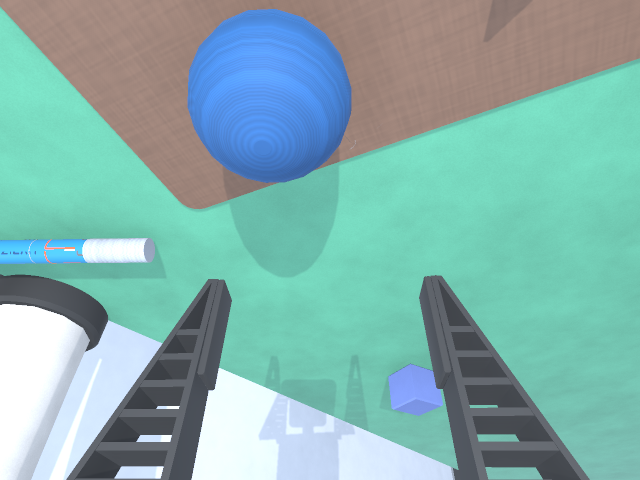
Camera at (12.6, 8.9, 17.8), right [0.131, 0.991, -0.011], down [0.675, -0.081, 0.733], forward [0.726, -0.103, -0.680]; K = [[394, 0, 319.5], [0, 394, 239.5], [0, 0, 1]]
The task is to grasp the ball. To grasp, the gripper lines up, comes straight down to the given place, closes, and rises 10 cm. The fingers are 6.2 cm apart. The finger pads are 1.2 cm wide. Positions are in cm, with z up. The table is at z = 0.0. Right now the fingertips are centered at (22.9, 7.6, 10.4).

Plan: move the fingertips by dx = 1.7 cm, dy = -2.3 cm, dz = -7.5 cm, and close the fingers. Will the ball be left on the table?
Yes.

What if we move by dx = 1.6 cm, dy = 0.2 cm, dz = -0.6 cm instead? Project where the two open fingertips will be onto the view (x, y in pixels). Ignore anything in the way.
(248, 302) and (420, 299)

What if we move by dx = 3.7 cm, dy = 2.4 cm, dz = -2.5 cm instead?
(317, 287) and (463, 285)

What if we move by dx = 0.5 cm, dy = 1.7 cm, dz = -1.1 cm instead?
(286, 267) and (465, 264)

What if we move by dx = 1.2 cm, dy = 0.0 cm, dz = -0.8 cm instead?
(242, 291) and (415, 288)
